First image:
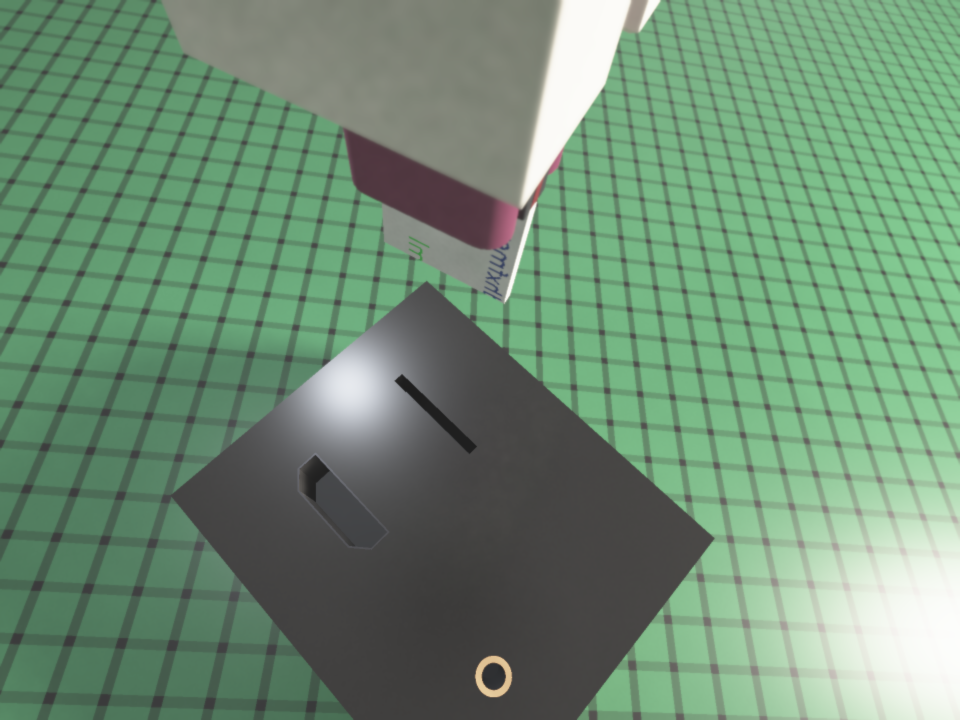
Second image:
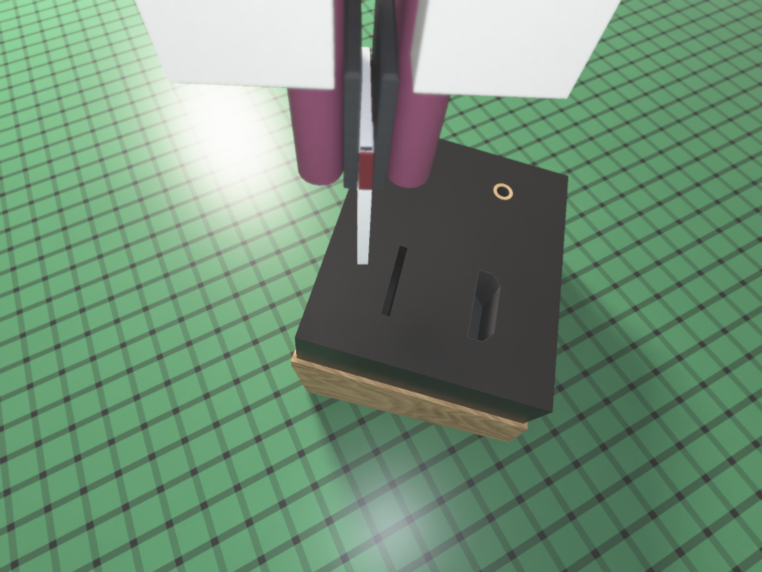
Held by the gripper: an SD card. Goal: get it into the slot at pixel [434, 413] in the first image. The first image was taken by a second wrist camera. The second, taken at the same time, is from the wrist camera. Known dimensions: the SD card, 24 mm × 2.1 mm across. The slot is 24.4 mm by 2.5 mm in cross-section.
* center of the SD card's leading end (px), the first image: [446, 268]
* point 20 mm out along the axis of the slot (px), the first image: [431, 382]
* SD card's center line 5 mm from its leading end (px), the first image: [447, 251]
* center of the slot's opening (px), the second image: [394, 279]
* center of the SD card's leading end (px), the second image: [362, 217]
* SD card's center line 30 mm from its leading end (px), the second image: [365, 105]
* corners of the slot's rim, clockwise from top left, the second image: [399, 245], [407, 247], [389, 316], [381, 314]
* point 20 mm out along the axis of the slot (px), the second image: [407, 245]
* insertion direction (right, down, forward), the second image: [-0.13, 0.44, 0.89]
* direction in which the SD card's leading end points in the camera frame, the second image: [-0.05, 0.47, 0.88]
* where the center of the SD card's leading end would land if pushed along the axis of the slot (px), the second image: [349, 291]
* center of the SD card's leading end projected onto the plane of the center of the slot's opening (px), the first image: [447, 354]

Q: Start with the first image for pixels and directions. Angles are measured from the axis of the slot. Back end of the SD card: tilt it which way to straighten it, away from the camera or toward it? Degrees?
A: Toward the camera, 3°

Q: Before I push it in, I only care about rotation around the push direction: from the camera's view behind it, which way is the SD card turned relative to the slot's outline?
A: Counterclockwise

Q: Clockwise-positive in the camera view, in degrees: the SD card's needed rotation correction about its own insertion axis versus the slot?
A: 16°

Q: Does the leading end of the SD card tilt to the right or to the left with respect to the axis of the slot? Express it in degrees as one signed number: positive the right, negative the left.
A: -4

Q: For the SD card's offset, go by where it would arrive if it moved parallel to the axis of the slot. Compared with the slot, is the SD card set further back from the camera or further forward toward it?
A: Further back

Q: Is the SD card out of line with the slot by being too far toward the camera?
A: No
